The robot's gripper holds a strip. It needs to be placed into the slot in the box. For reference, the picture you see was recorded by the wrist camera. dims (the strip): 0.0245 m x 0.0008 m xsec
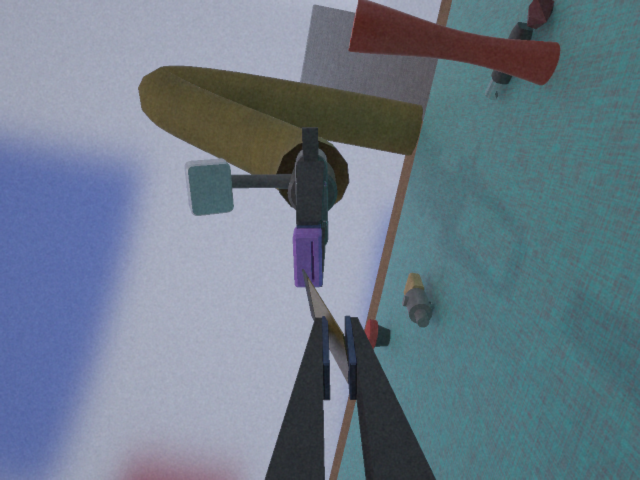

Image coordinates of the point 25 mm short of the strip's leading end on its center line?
(321, 318)
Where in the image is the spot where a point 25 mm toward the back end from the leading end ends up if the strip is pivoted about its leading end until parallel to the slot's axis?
(306, 320)
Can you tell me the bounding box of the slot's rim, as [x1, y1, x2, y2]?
[310, 241, 314, 282]
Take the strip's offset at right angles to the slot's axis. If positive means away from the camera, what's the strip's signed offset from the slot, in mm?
-5 mm
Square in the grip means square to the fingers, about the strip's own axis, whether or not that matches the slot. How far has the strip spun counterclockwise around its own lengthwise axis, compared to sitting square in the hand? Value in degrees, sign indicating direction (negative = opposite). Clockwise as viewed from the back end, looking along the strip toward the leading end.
9
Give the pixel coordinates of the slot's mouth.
(312, 262)
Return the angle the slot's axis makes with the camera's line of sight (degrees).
22°
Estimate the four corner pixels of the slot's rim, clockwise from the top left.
(310, 241), (313, 241), (314, 282), (312, 282)
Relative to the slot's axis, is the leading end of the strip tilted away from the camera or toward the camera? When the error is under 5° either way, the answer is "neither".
neither
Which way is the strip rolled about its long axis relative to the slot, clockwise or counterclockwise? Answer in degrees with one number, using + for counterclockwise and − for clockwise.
9
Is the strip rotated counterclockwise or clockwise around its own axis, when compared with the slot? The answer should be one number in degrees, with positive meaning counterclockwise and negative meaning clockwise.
9
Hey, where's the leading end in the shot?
(307, 292)
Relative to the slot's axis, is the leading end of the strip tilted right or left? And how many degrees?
Left, 15°
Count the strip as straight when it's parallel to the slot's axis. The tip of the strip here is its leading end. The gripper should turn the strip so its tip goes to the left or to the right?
So the tip goes to the right.
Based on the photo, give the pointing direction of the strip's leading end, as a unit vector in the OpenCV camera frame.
[-0.26, -0.30, 0.92]
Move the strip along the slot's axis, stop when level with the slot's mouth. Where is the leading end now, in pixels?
(309, 253)
